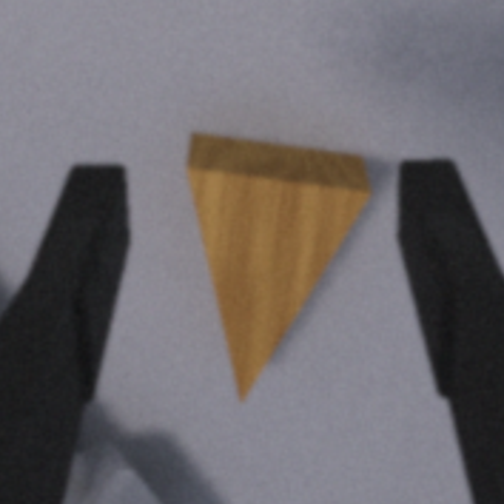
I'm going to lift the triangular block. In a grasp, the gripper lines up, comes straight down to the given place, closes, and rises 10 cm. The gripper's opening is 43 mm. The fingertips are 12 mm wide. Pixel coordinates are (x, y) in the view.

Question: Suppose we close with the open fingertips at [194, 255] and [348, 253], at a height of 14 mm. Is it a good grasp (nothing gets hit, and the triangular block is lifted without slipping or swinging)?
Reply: Yes
